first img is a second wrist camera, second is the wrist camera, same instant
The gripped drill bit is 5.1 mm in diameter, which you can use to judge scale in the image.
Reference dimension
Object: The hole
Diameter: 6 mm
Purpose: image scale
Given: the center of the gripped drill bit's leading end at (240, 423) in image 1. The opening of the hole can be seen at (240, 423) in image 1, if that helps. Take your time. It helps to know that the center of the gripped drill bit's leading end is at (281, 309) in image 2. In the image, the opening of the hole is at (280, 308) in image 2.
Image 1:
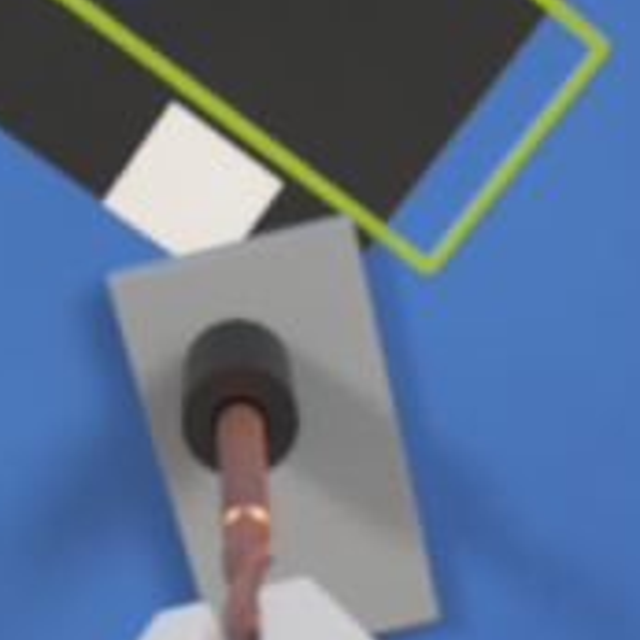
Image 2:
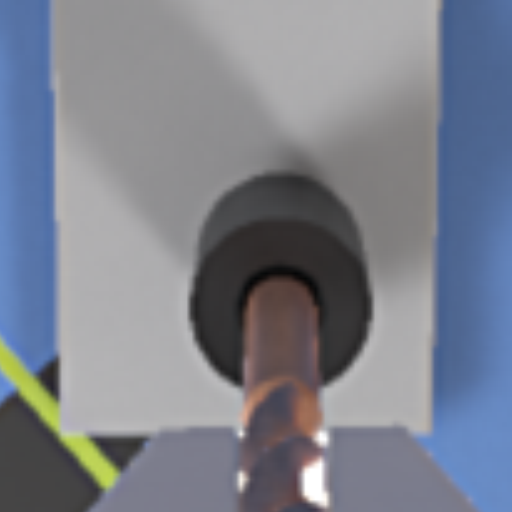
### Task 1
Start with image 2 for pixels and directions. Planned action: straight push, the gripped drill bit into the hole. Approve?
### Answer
Yes. It's lined up and straight, so slide it straight in.
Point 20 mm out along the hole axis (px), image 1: (244, 489)
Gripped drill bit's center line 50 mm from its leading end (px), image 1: (252, 622)
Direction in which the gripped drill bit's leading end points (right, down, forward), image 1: [-0.05, -0.44, 0.90]
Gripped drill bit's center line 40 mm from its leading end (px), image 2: (282, 461)
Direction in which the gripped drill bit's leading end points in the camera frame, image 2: [-0.03, -0.26, 0.96]
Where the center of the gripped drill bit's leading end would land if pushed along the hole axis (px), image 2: (280, 308)
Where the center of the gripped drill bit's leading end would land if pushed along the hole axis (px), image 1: (240, 423)
